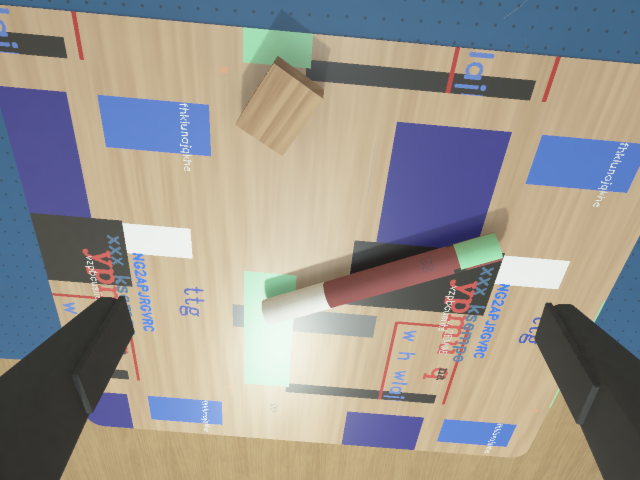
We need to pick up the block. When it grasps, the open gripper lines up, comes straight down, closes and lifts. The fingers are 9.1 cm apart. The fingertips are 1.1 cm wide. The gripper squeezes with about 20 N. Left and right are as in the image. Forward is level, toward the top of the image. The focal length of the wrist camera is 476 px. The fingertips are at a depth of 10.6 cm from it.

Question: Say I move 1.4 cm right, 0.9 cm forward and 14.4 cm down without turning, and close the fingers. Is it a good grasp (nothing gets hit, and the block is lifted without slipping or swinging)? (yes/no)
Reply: no

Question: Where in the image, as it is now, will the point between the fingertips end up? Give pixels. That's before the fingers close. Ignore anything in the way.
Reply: [364, 97]

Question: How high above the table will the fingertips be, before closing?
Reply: 0.7 cm

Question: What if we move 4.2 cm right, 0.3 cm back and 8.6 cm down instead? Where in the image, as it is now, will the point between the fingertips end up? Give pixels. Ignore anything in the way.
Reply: [446, 172]

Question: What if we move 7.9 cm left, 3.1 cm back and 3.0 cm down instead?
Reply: [81, 324]

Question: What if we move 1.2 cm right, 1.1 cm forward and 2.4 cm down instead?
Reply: [379, 220]

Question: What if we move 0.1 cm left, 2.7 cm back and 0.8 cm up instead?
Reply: [327, 425]

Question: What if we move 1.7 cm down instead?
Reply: [332, 272]

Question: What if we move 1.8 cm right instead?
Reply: [411, 318]

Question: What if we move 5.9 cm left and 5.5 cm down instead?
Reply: [150, 199]
